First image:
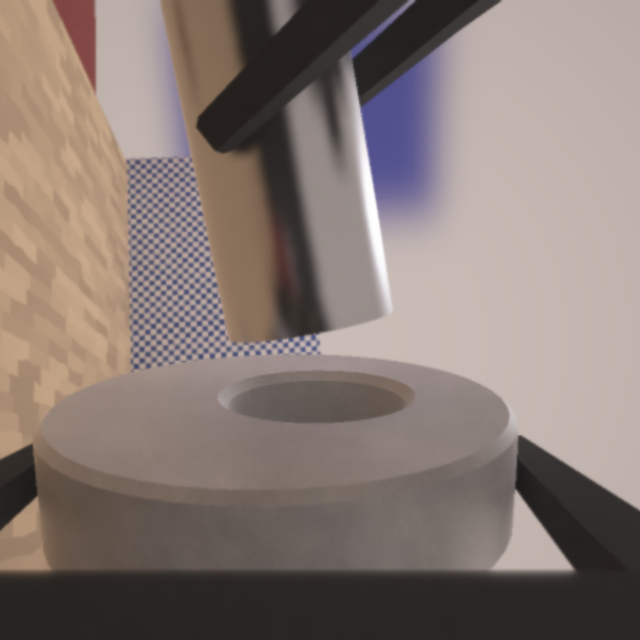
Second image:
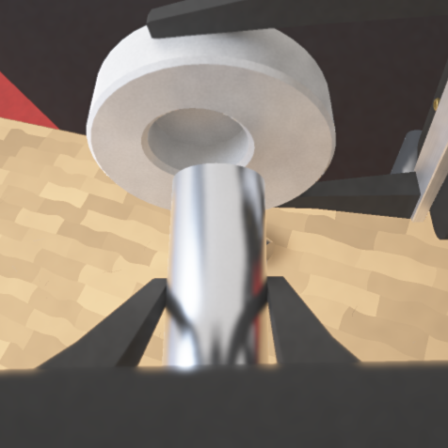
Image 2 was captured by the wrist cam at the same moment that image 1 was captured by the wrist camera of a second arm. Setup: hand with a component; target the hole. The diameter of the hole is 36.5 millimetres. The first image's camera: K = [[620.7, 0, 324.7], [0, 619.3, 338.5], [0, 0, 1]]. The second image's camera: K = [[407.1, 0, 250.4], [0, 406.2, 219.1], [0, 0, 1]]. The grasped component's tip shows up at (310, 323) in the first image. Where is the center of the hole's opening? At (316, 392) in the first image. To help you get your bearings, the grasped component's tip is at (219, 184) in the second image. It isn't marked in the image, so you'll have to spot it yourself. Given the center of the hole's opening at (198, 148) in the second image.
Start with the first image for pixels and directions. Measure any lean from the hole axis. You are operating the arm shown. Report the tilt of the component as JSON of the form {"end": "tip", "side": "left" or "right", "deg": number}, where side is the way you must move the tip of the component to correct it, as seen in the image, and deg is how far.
{"end": "tip", "side": "left", "deg": 10}

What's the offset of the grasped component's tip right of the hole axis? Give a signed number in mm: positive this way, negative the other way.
-1.2

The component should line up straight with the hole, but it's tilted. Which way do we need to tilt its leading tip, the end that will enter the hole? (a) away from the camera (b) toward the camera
a

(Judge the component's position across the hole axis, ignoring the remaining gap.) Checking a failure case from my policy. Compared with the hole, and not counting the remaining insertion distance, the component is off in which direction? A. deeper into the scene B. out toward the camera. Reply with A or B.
B

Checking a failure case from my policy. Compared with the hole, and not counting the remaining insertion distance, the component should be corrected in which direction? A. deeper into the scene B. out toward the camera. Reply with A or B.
A

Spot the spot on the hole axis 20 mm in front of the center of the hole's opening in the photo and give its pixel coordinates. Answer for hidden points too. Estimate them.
(316, 296)

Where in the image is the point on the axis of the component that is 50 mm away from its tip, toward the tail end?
(260, 50)

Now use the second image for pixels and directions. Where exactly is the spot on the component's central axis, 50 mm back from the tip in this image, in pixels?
(216, 334)

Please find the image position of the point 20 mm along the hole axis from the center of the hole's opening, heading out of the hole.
(196, 195)

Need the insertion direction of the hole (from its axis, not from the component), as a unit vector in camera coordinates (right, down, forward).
[-0.02, -0.87, 0.48]

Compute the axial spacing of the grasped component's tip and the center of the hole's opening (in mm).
15.6 mm

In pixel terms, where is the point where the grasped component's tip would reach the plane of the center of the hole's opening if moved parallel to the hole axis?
(219, 148)

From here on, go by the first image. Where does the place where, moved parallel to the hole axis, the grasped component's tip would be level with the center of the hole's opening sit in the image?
(311, 403)

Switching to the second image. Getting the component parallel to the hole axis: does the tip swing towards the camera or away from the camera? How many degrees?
away, 10 degrees
